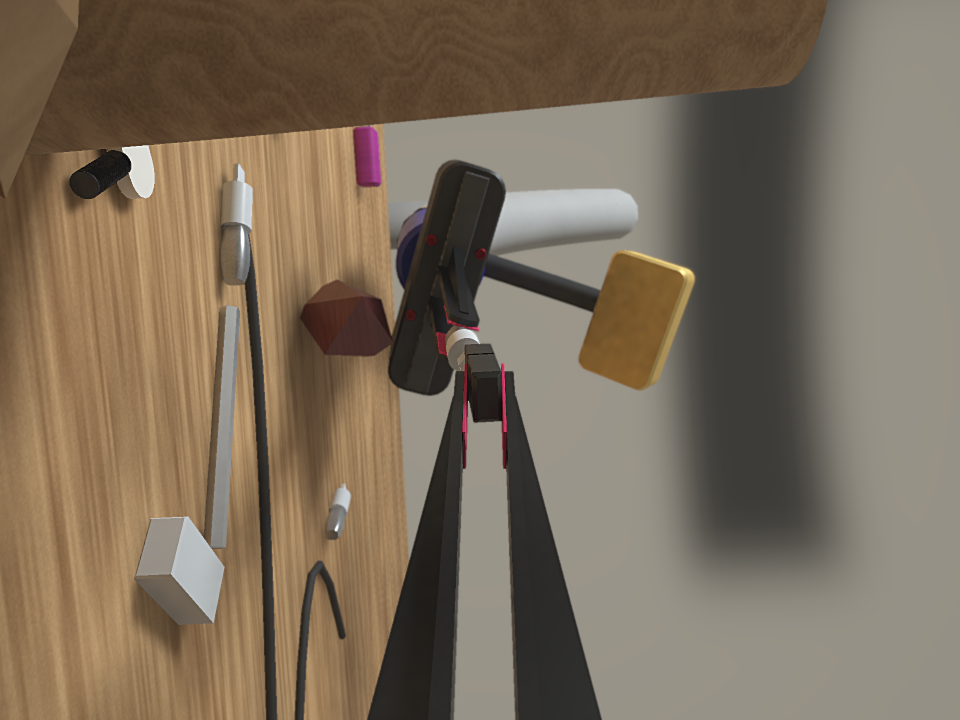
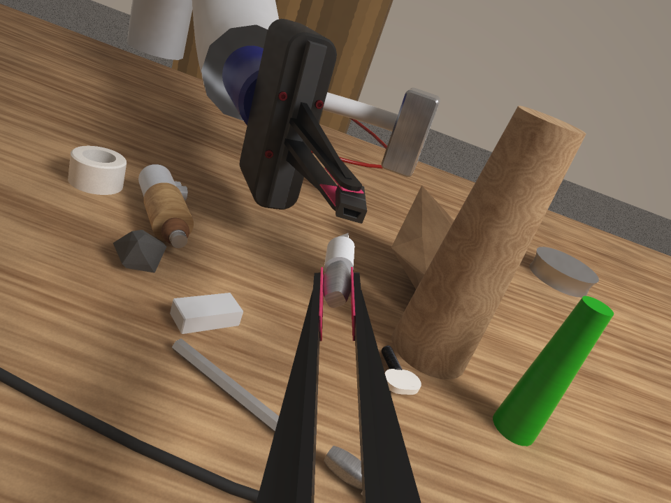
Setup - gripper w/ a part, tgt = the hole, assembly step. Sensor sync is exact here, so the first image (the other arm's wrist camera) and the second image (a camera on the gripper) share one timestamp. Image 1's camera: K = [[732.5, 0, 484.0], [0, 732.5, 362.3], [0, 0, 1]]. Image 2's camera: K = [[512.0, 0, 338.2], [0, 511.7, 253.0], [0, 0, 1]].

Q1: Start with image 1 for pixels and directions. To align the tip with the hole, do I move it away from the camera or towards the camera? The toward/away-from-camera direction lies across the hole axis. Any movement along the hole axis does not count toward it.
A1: towards
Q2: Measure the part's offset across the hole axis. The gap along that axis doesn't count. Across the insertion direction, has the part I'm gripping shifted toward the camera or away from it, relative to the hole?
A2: It has shifted away from the camera.
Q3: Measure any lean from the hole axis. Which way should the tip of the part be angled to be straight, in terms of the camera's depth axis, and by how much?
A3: Away from the camera, 4°
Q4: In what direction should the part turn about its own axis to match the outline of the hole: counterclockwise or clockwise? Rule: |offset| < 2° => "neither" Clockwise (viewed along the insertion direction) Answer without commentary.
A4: clockwise
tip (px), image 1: (466, 360)
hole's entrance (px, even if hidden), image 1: (478, 366)
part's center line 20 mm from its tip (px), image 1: (462, 346)
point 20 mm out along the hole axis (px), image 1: (472, 345)
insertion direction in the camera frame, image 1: [0.09, 0.29, -0.95]
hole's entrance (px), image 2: (351, 213)
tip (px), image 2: (341, 237)
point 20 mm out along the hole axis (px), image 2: (352, 238)
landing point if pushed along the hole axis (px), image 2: (341, 214)
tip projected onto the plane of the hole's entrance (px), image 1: (471, 381)
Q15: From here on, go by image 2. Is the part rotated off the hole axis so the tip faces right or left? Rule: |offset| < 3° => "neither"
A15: right
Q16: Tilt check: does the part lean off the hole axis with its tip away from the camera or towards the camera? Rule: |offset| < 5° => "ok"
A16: ok
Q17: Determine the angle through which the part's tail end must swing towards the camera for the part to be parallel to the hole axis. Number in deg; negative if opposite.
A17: -1
